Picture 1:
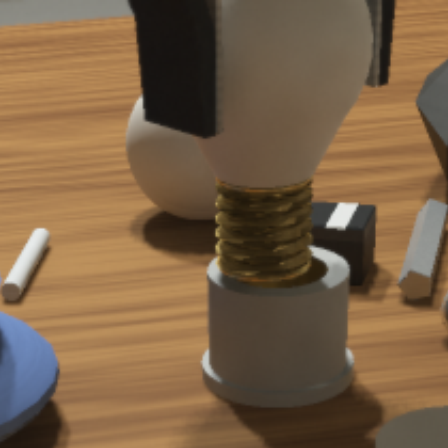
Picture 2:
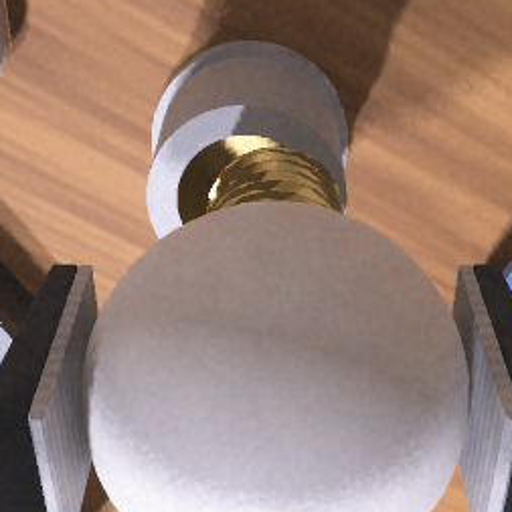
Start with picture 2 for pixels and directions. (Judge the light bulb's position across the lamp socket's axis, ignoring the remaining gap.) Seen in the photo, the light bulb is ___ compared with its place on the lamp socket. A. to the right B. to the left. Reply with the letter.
A
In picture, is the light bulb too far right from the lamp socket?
Yes
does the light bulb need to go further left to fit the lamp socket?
yes
